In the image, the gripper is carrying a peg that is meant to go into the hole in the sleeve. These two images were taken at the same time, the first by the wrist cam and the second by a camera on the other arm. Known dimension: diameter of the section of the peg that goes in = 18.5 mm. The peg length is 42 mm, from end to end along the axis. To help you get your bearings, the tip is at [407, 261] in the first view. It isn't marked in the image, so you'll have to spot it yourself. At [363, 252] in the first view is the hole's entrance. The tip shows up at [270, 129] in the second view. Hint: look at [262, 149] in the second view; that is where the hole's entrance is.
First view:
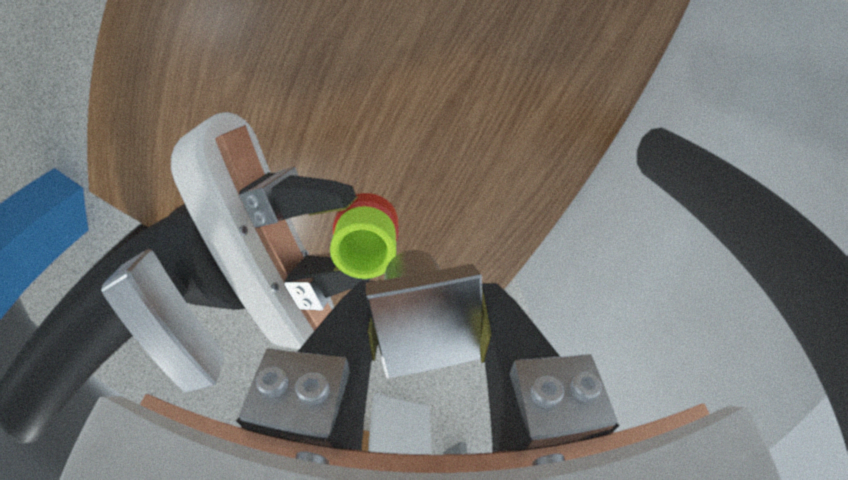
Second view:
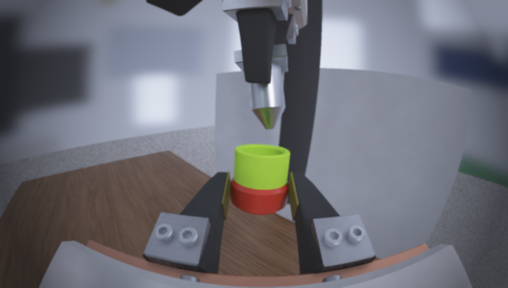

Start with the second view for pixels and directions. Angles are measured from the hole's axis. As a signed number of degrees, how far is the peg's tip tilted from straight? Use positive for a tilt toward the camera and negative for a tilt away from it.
+6°
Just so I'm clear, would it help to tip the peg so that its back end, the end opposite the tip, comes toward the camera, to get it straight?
Yes
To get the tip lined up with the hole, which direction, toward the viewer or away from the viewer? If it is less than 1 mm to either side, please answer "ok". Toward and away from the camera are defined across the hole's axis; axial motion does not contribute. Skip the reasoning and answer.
toward
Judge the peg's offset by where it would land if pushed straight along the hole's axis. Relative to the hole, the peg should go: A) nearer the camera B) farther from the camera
A
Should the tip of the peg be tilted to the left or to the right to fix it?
The tip should be tilted to the left.
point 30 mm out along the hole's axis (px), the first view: [357, 306]
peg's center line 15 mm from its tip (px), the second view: [267, 102]
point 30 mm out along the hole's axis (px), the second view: [266, 83]
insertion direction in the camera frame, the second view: [-0.06, 0.98, 0.19]
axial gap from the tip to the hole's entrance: 7.8 mm
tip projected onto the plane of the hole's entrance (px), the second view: [269, 143]
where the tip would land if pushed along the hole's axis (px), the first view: [406, 250]
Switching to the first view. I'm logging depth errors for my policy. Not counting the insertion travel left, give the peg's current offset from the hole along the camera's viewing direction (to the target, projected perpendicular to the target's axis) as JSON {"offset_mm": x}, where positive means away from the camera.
{"offset_mm": -1.3}
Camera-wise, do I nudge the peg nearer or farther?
farther
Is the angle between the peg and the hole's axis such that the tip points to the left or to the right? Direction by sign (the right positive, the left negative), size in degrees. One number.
-4
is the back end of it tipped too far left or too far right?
right
